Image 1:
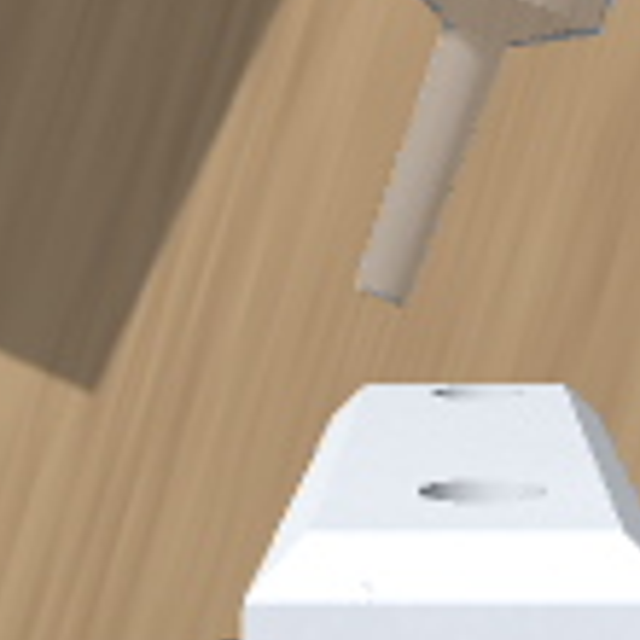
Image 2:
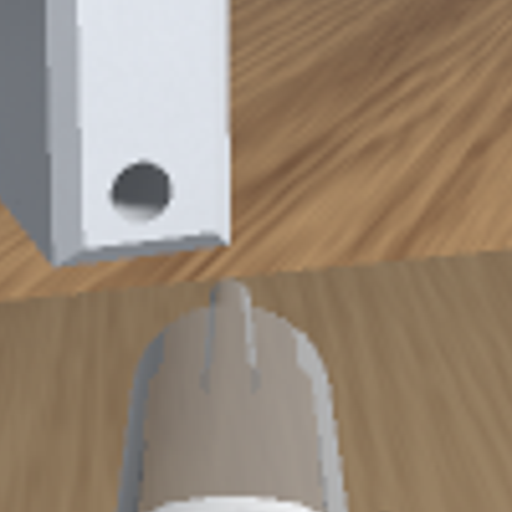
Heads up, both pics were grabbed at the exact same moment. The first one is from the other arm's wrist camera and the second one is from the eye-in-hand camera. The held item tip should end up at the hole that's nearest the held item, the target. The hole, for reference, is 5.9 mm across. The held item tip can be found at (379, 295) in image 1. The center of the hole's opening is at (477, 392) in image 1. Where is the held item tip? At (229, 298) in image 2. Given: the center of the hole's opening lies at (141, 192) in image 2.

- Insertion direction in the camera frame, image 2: [-0.34, -0.19, 0.92]
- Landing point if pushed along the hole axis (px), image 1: (379, 375)
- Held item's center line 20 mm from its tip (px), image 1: (480, 20)
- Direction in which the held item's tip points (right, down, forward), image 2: [0.01, -0.19, 0.98]
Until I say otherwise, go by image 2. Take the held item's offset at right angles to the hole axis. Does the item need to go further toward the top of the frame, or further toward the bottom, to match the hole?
Further toward the top
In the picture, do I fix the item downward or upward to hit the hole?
Fix it upward in the picture.
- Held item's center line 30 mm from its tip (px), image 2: (230, 443)
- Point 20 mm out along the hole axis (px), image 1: (477, 76)
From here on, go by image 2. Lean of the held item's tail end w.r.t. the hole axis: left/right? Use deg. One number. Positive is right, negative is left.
-20
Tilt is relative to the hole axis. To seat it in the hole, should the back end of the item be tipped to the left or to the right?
right
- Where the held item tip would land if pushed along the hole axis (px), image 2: (209, 278)
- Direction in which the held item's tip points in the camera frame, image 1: [-0.35, 0.94, -0.03]
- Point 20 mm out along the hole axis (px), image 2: (215, 263)
